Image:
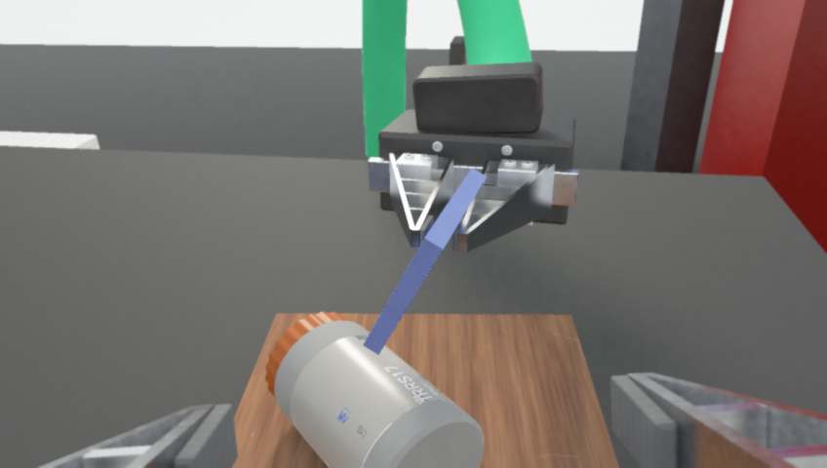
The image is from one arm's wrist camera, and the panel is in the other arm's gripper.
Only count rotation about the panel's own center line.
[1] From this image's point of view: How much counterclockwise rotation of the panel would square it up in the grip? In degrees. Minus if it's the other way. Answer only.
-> 27
